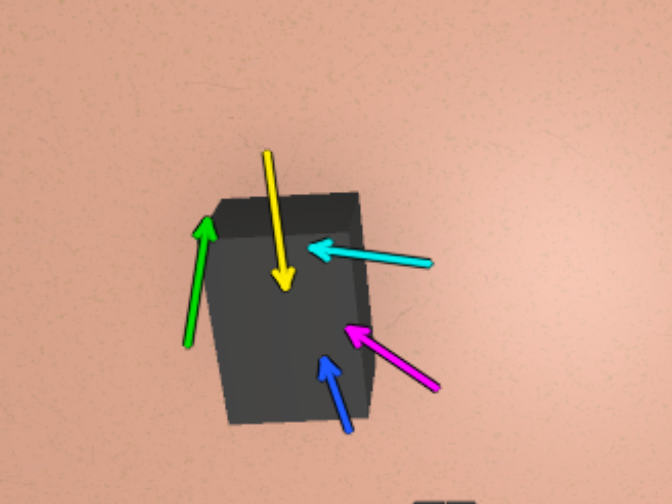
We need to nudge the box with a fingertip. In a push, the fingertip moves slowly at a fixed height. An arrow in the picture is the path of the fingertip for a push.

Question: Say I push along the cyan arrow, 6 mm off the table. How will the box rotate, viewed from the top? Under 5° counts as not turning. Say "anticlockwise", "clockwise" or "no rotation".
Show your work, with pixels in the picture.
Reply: The push goes from (428, 263) to (312, 248).
In the picture, it goes mostly left.
The center of mass is at (294, 307). Projected to the push's height, it's at (298, 293).
The push's line passes above the center of mass.
Pushing left, above the center of mass, turns it counterclockwise.
Answer: anticlockwise
